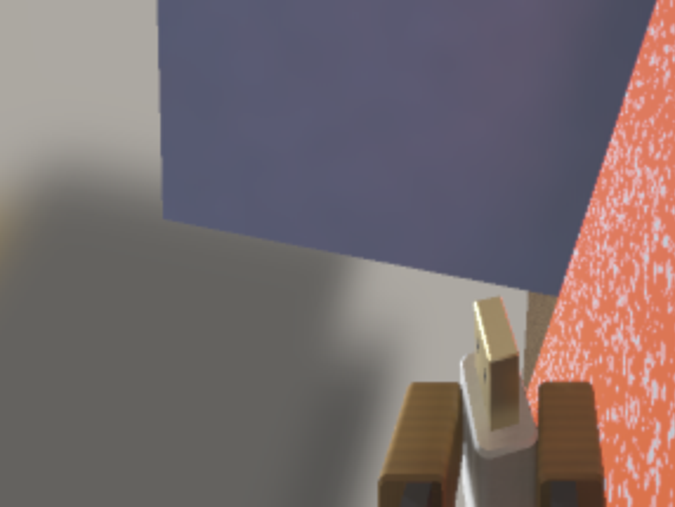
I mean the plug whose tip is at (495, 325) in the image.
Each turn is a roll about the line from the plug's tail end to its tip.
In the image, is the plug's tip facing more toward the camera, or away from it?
toward

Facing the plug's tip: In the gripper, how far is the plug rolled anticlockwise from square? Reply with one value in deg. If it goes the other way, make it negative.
17
